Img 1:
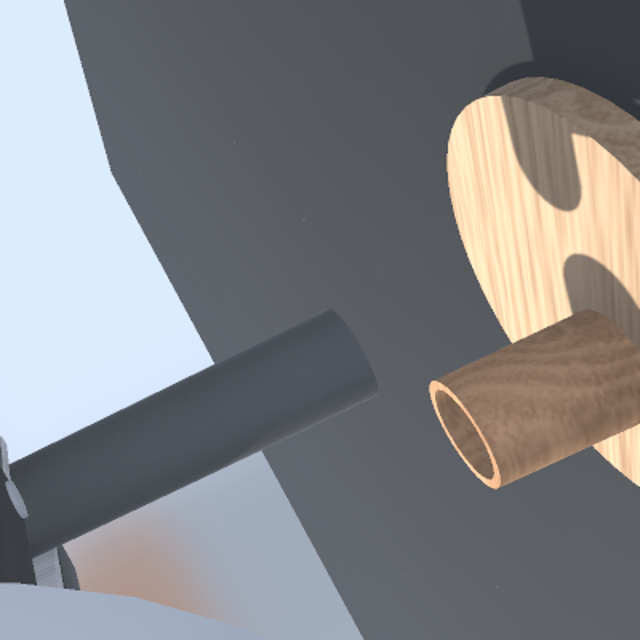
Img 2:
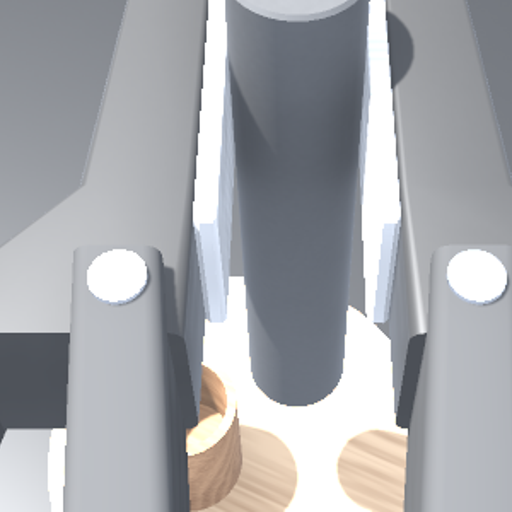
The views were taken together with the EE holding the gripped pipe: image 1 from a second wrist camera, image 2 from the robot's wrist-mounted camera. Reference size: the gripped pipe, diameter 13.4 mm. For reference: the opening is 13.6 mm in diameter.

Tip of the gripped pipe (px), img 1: (351, 351)
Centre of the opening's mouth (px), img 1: (463, 434)
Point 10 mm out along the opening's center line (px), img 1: (395, 466)
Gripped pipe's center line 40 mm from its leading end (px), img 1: (87, 479)
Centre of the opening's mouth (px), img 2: (181, 403)
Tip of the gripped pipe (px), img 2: (297, 362)
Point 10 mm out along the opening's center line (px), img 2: (175, 371)
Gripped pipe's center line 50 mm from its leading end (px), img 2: (297, 145)
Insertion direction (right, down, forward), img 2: [0.00, 0.65, 0.76]
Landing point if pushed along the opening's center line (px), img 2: (297, 389)
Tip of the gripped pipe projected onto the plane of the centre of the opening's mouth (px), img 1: (411, 323)

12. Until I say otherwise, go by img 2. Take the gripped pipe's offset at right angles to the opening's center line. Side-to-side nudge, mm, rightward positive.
-17.2 mm

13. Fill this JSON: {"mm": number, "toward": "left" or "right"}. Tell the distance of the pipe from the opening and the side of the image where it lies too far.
{"mm": 17.2, "toward": "right"}

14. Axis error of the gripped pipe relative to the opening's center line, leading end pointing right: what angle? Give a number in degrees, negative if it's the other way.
0

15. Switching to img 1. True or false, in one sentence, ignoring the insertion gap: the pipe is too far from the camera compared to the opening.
False, it is not too far from the camera.

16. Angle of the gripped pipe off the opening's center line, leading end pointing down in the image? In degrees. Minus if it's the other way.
0
